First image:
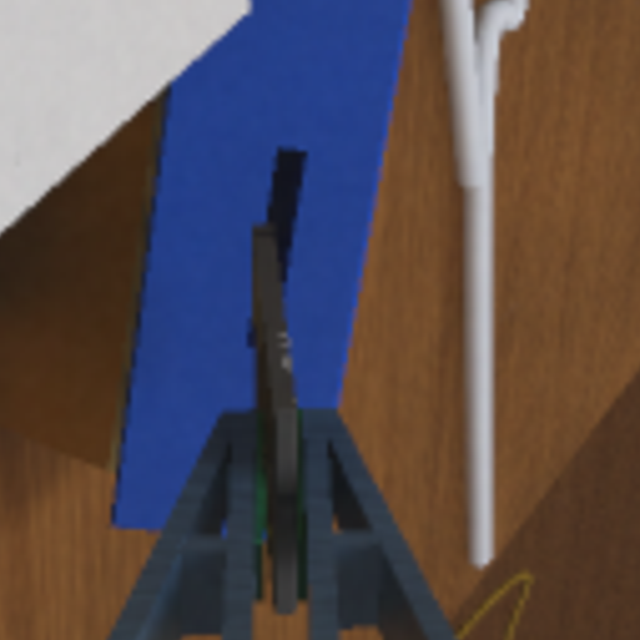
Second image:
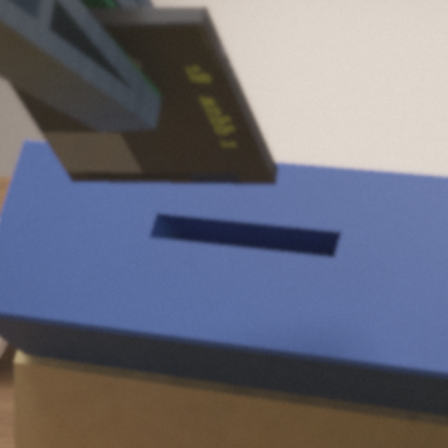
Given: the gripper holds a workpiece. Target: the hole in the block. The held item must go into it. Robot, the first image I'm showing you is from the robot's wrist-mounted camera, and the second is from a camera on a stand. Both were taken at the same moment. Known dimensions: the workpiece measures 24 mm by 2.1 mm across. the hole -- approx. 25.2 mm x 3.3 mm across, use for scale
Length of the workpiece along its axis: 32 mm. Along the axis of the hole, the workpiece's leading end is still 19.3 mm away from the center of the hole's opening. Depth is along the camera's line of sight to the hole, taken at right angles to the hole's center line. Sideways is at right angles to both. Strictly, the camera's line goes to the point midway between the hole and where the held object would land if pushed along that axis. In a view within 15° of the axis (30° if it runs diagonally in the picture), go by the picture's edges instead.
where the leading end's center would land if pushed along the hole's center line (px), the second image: (240,245)

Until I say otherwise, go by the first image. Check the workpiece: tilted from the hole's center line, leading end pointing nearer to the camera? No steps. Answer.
yes
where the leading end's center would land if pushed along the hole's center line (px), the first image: (264,249)
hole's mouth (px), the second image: (243,234)
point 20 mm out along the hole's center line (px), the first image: (276,325)
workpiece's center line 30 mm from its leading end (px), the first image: (284,502)
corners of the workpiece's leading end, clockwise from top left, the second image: (76,167), (279,169), (276,186), (72,183)

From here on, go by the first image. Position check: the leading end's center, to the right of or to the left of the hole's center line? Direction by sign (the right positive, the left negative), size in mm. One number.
-1.3

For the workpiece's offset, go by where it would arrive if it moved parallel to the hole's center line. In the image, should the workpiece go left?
No
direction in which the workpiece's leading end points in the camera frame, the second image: [0.24, 0.44, 0.86]
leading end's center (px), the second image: (174,176)
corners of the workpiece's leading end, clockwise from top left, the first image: (252,223), (273,223), (273,412), (254,413)
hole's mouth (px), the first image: (275,251)
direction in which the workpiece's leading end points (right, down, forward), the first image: [-0.24, -0.53, 0.81]
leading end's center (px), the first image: (263,321)
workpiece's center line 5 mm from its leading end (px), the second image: (162,154)
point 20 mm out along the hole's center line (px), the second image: (174,162)

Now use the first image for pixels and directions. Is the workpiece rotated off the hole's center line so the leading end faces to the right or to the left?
left

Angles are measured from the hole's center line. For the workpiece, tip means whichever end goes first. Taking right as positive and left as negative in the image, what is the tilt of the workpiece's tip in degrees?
-4°

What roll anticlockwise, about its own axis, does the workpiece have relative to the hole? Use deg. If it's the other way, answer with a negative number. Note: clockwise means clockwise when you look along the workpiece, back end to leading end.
9

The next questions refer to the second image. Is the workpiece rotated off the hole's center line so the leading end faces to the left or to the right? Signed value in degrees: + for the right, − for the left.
-9

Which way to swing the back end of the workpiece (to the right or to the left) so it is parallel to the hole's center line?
left
